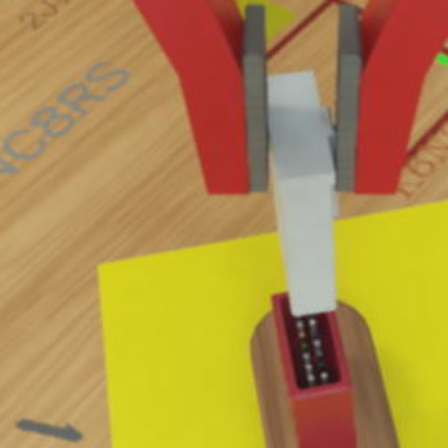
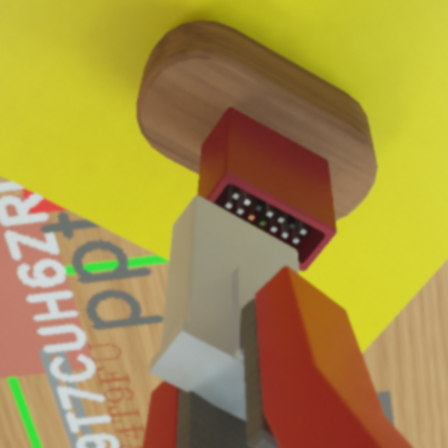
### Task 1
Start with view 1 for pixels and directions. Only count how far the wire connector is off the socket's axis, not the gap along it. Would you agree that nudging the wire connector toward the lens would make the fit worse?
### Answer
No
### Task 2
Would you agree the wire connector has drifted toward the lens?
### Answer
No
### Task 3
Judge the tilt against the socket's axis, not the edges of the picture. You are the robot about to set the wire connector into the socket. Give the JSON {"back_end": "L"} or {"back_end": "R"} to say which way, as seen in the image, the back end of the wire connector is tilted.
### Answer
{"back_end": "R"}
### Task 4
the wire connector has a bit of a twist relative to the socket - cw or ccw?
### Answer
cw
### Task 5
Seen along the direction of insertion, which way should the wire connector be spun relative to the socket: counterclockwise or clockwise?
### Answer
It should be spun counterclockwise.
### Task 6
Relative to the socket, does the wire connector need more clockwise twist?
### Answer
No.
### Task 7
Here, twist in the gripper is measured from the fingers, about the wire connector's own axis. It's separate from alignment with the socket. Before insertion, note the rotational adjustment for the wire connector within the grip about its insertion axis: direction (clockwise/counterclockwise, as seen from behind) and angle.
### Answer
Clockwise, 8°
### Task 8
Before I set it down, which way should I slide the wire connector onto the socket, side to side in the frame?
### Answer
Left
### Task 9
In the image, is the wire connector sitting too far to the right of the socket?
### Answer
Yes
